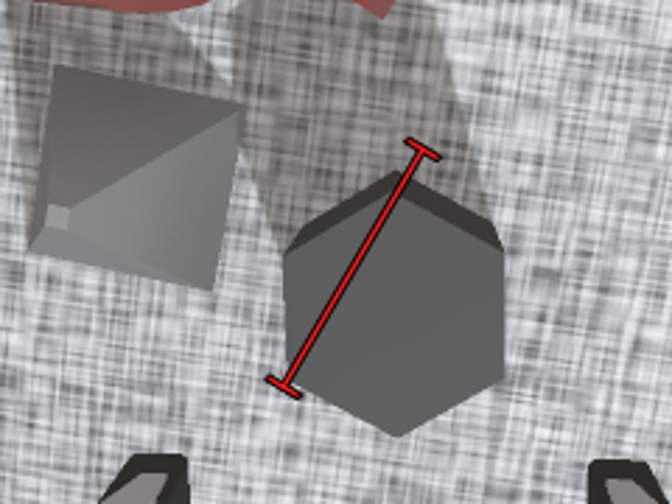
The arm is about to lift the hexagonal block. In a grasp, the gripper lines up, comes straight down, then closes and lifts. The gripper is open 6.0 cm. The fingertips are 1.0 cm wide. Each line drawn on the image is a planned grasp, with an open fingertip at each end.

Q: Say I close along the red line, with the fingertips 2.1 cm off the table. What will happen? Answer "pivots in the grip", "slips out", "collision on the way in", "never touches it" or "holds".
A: holds
